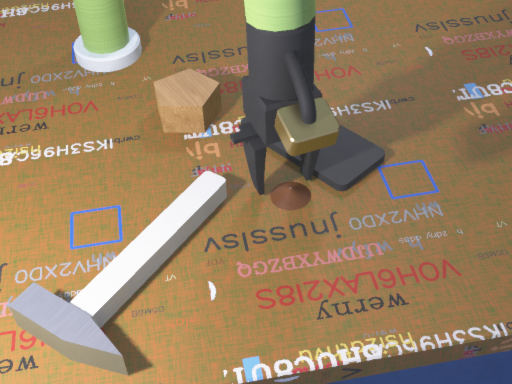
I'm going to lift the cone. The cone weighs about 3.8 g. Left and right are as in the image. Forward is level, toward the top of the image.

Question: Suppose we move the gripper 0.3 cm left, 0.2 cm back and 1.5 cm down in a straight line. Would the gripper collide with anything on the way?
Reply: Yes
